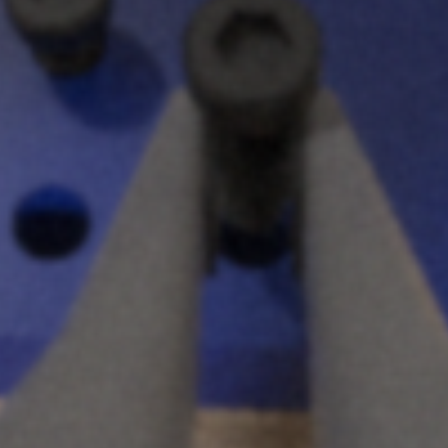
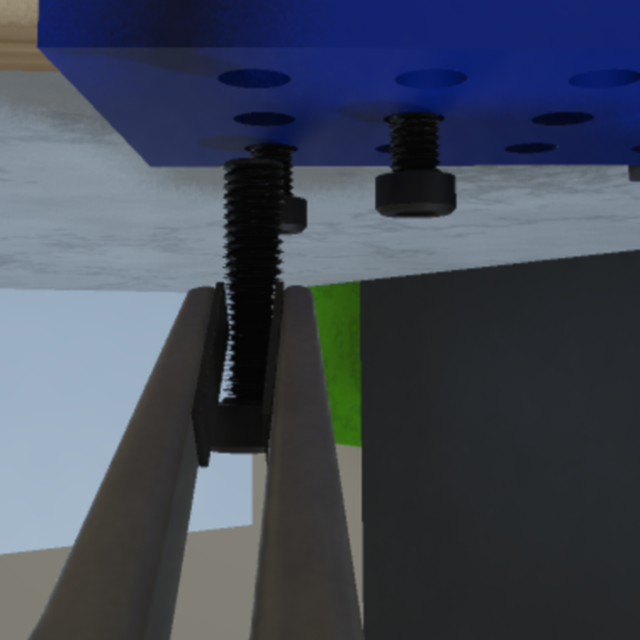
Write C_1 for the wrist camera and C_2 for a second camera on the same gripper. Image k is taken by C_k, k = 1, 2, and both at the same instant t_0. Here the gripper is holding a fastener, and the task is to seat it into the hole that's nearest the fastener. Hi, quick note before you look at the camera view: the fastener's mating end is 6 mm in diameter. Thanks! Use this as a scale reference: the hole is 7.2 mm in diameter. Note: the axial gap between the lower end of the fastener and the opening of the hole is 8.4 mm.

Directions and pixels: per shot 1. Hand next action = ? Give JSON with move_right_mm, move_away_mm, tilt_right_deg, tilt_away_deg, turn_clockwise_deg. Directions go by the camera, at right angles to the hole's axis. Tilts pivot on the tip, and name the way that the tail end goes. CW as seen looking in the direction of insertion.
{"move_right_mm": 0.0, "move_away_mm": 0.2, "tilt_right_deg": 0, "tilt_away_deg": 0, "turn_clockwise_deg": 0}

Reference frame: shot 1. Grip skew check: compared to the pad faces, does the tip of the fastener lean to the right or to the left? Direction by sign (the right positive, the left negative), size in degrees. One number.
0

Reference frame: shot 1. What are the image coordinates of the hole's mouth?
(252, 231)

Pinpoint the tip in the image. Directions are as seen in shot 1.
(252, 197)

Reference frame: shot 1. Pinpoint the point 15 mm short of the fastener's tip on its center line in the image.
(252, 119)

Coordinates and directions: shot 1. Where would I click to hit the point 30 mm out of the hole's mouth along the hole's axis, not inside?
(252, 77)

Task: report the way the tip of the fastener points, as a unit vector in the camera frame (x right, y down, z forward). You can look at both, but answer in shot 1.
[-0.01, 0.41, 0.91]

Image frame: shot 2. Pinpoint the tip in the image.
(253, 162)

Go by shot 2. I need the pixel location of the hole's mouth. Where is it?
(254, 79)

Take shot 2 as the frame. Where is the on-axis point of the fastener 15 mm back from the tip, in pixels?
(253, 318)

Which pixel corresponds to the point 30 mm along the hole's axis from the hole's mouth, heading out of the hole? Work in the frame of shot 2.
(253, 389)

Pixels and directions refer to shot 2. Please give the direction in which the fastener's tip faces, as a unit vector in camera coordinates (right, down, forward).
[-0.01, -0.99, 0.14]

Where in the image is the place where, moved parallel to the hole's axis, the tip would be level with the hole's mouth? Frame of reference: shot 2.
(254, 78)

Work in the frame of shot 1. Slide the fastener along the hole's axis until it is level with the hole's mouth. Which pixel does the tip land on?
(253, 233)
